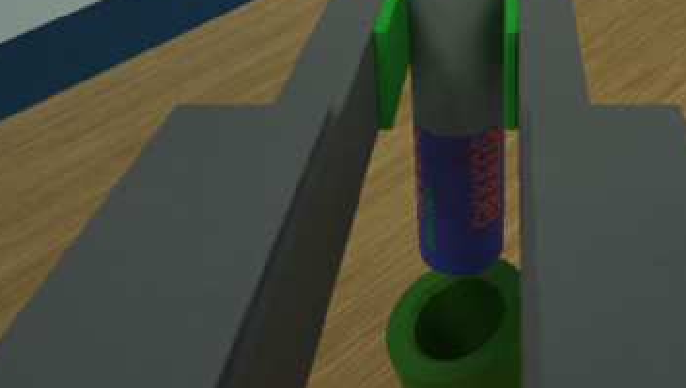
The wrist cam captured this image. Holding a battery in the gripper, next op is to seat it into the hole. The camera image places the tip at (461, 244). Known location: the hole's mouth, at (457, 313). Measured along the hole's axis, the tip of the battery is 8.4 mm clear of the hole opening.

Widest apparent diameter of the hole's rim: 100 px
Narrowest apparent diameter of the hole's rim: 70 px
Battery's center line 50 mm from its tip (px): (457, 35)
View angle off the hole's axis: 46°
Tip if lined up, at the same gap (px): (446, 282)
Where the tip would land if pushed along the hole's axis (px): (472, 273)
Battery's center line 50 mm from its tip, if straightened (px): (390, 44)
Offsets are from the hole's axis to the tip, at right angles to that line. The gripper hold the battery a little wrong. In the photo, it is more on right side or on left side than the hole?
Right side
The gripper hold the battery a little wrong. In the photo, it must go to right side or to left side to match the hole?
Left side
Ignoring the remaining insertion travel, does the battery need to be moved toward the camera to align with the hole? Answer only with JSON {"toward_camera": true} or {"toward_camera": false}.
{"toward_camera": true}
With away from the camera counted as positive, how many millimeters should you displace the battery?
-8.5 mm
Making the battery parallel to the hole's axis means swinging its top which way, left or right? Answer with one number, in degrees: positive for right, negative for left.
-14
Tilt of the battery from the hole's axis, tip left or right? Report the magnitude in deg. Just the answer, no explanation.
Left, 14°
